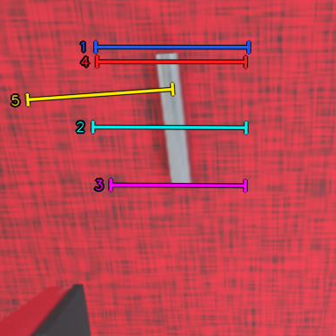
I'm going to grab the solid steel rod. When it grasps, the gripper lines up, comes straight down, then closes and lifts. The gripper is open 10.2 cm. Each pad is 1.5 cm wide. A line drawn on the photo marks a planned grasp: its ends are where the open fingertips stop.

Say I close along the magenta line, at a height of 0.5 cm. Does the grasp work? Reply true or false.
true
